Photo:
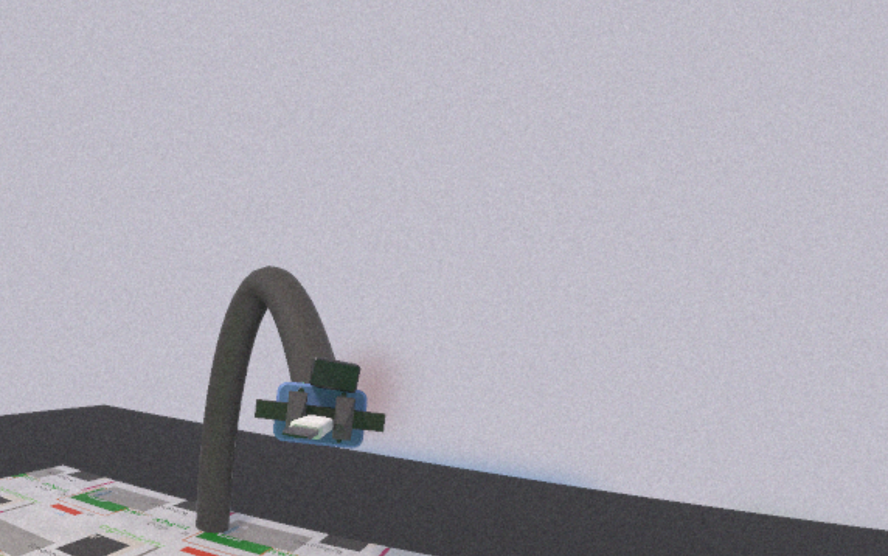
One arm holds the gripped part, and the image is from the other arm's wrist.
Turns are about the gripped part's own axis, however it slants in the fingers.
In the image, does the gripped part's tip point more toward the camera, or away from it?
toward
